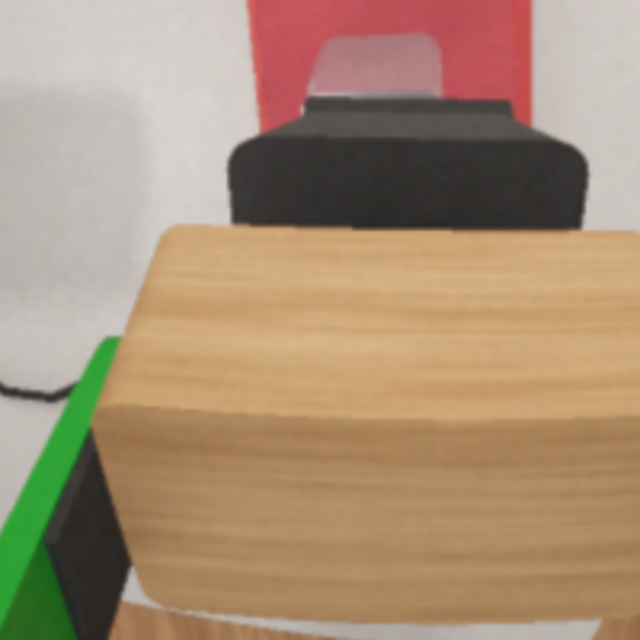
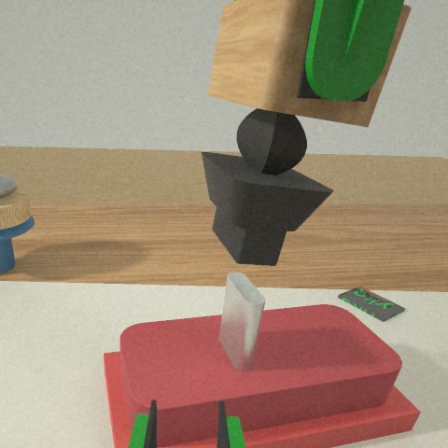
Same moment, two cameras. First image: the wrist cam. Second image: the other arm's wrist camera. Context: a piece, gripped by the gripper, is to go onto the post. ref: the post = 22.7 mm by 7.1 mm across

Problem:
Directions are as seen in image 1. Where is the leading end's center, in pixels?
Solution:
(407, 139)
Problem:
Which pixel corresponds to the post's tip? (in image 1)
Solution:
(372, 113)
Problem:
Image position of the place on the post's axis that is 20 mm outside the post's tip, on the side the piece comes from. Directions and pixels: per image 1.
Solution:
(365, 168)
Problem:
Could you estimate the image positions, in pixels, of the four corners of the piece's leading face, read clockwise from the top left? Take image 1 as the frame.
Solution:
(304, 94), (512, 98), (506, 181), (307, 178)
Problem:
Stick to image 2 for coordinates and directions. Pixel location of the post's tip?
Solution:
(245, 286)
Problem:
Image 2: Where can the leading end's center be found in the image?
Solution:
(241, 246)
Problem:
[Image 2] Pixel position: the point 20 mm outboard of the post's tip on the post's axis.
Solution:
(254, 233)
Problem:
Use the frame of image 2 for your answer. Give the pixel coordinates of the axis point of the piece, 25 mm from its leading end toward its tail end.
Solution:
(259, 174)
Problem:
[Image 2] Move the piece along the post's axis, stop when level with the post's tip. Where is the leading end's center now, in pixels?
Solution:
(236, 279)
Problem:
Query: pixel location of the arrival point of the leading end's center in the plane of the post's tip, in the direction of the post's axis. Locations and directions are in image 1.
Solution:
(408, 106)
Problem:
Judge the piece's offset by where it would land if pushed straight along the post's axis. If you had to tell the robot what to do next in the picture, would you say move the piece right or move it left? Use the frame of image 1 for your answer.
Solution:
I'd say move it left.
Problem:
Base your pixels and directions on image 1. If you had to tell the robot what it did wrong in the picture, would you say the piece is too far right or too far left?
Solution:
I'd say it's too far right.
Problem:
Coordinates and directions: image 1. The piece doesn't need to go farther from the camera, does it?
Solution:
Yes, it does.
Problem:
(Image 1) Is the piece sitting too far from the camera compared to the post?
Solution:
No
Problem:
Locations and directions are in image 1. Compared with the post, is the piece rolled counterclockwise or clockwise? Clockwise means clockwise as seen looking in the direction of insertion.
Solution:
clockwise
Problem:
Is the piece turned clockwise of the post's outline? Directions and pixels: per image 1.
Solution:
Yes.
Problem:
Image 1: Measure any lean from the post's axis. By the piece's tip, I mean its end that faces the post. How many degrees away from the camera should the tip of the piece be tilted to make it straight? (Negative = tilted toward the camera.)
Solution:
6°
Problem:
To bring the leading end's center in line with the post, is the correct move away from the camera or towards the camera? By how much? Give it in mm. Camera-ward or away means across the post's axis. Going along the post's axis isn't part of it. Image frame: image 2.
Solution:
4.7 mm towards
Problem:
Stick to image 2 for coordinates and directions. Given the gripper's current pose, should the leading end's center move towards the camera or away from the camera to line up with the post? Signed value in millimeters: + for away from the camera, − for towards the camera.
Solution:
-4.7
